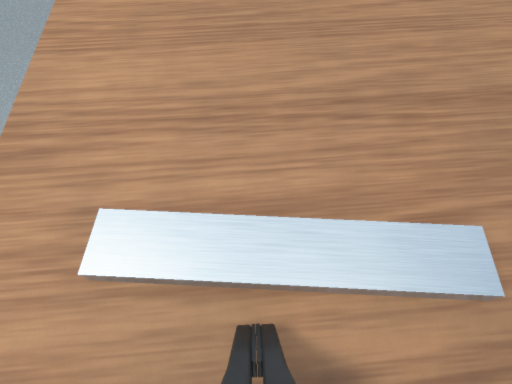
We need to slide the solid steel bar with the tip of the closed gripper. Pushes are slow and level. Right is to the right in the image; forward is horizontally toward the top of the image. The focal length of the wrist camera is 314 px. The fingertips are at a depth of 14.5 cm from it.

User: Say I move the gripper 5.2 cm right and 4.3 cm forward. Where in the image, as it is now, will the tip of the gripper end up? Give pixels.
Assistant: (353, 241)

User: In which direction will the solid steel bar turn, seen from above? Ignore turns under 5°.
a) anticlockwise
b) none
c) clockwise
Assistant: a

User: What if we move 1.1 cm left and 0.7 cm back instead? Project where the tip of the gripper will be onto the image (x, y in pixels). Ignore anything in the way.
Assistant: (231, 347)
